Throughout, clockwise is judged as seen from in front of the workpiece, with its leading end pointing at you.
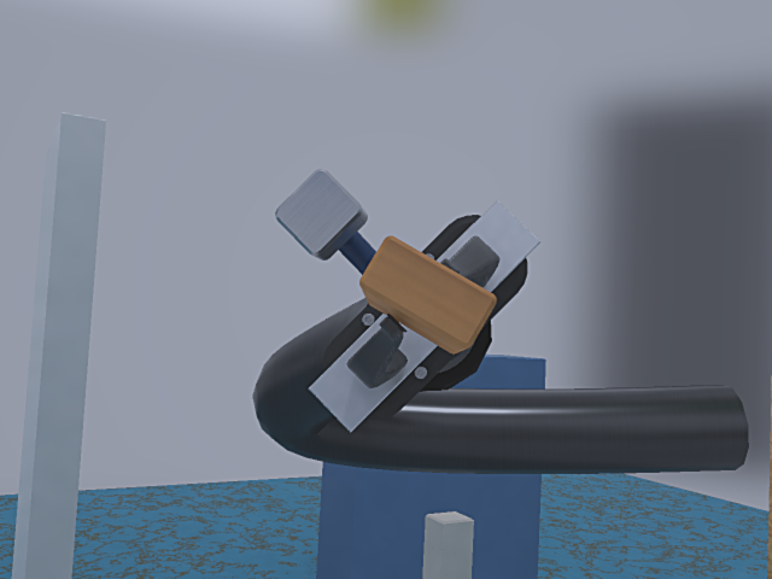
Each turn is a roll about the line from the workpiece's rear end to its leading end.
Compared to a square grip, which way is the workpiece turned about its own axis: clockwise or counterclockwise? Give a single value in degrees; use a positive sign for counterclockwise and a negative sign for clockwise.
15
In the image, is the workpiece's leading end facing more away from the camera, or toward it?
Toward
